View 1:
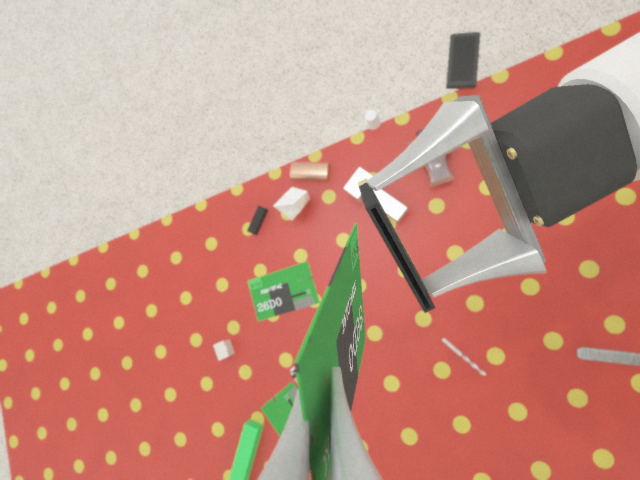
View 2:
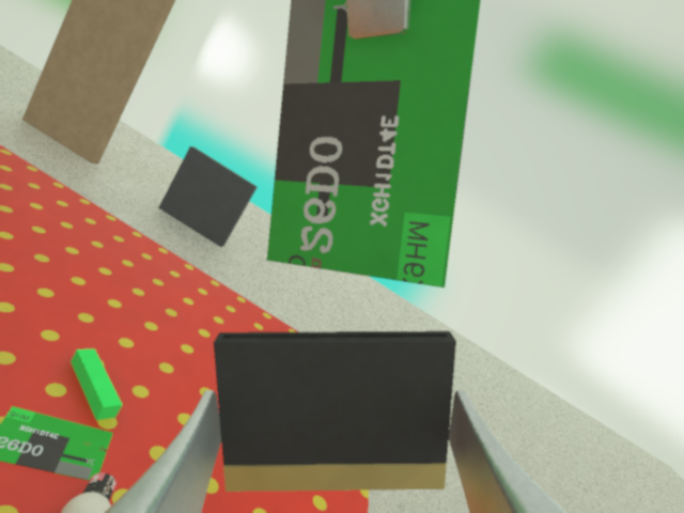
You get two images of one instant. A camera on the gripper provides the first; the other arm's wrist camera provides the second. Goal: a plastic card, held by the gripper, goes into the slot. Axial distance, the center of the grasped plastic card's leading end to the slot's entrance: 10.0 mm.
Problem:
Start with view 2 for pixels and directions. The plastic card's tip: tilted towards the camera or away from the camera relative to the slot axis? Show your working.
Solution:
If it were straight, the plastic card would be seen about 72° from end-on
It's seen about 83° from end-on
Its tail end leans 83 - 72 = 11° away from the camera, so its tip points towards the camera
=> towards
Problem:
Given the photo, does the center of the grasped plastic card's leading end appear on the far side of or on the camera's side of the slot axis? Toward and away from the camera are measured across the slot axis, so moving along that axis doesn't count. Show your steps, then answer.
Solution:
View 2: tip at x=348, y=273, slot at x=335, y=335
View 1: tip at x=360, y=284, slot at x=402, y=260
Let g be the gap along the axis, d the offset away from view 2's camera, and s the offset to the right in view 2
s ≈ 3.5 mm
In view 2 it looks 17.5 mm out along the axis: 0.9 g + 0.44 d - 0.01 s = 17.5
In view 1 it looks -19.6 mm across the axis (right is positive): -1.0 d - 0.06 s = -19.6
Solving: g = 10.0 mm, d = 19.4 mm
=> far side
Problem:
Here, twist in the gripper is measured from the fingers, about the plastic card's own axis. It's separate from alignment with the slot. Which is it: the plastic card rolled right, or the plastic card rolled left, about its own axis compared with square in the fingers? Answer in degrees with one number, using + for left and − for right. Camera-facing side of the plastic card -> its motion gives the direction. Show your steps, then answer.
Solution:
Across its tip, its midline runs from x=271, y=261 to x=439, y=287
Square in the fingers, that would run from x=276, y=260 to x=436, y=288
So it's rolled about 6° right
=> -6
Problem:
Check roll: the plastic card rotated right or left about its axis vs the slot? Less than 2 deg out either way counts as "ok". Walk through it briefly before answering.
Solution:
Across its tip, its midline runs from x=271, y=261 to x=439, y=287
Matched to the slot, that would run from x=258, y=264 to x=437, y=282
So it's rolled about 24° left
=> left
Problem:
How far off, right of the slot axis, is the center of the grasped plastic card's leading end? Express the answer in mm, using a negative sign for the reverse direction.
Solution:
3.5
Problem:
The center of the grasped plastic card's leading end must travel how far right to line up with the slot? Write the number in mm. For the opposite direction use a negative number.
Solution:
-3.5
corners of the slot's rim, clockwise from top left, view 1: x=370, y=209, x=375, y=207, x=430, y=307, x=426, y=309
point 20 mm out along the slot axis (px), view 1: x=411, y=282
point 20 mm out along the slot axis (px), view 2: x=334, y=257
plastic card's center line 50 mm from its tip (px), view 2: x=367, y=94
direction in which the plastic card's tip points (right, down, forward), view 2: [-0.10, 0.99, 0.07]
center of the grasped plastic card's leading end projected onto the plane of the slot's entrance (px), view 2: x=348, y=305
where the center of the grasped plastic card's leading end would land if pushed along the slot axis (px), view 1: x=358, y=273
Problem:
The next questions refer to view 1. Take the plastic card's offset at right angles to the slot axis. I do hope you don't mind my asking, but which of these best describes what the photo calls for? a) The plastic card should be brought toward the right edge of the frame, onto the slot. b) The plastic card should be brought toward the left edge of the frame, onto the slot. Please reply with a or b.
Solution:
a
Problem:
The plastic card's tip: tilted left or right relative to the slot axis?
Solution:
right
